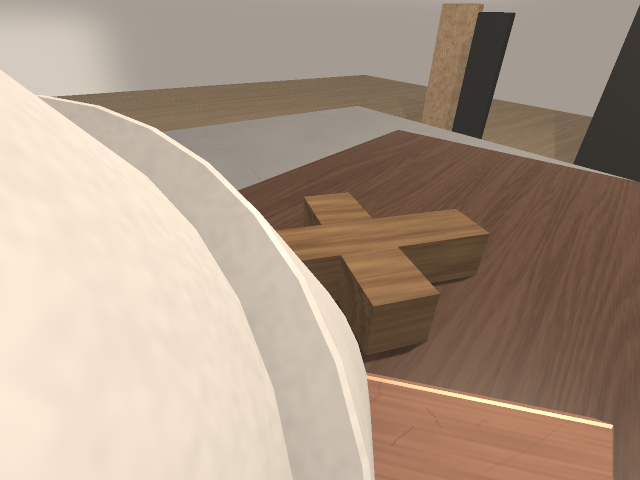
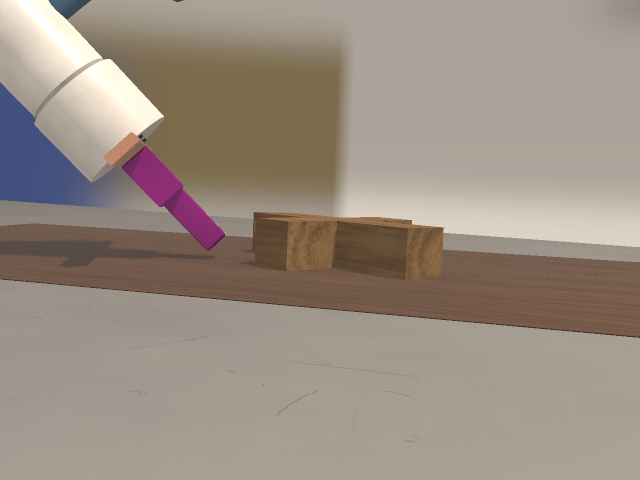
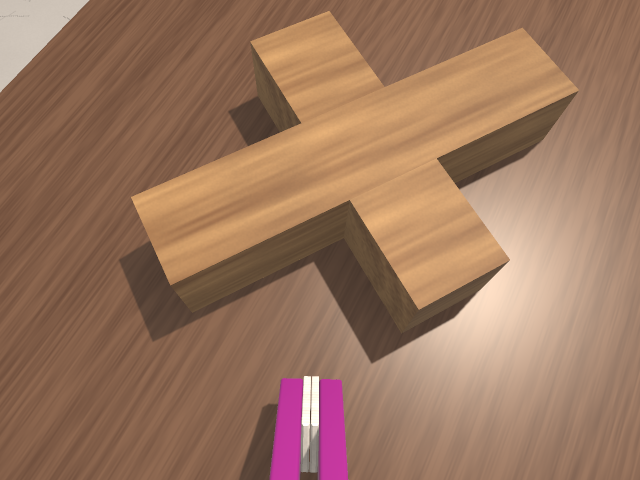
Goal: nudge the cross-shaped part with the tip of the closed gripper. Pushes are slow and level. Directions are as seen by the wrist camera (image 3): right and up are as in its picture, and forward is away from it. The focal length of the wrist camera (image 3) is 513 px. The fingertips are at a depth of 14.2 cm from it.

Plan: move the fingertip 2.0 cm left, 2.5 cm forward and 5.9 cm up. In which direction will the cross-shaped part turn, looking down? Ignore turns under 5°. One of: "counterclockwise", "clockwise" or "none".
clockwise

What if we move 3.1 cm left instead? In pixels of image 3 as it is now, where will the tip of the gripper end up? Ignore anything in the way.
[197, 398]

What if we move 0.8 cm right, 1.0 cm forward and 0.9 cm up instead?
[337, 357]
